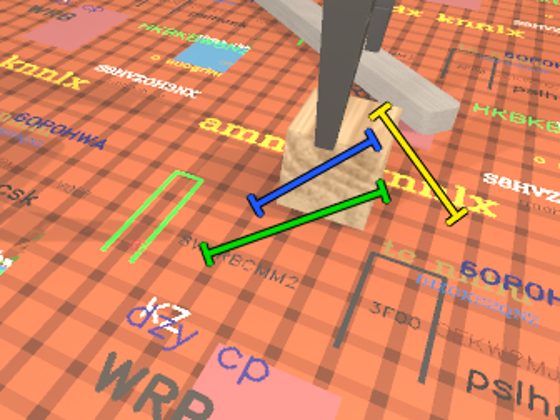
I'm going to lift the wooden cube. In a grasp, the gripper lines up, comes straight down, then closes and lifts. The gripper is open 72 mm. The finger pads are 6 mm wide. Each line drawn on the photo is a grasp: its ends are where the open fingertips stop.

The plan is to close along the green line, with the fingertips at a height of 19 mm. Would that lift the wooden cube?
No
